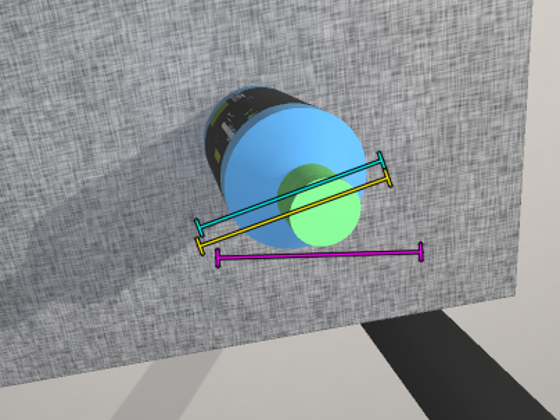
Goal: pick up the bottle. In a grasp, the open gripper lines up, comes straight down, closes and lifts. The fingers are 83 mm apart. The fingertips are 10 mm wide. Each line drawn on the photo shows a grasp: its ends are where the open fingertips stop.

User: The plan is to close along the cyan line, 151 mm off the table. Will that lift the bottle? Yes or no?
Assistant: Yes
